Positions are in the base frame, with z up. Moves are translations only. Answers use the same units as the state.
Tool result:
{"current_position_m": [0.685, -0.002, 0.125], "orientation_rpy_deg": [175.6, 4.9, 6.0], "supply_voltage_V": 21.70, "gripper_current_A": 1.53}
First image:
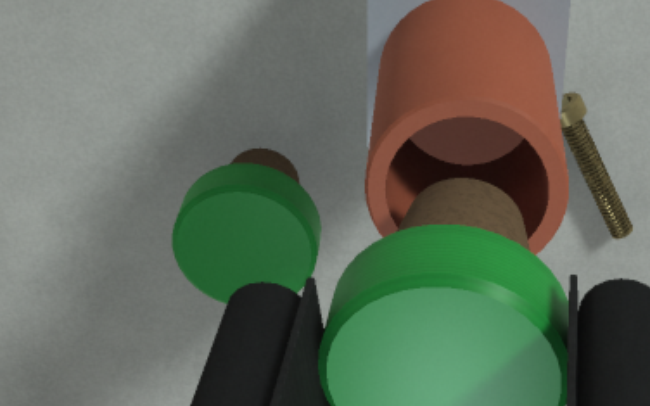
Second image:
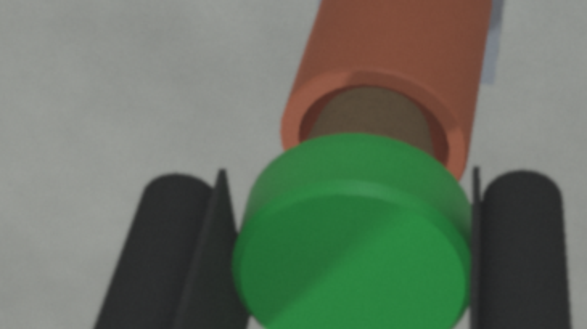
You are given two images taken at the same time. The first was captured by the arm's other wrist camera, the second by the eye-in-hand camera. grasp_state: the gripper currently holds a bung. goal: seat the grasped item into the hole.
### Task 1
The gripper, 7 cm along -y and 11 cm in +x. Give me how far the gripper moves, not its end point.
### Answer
[0.110, -0.070, 0.000]
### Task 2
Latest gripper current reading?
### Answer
1.53 A
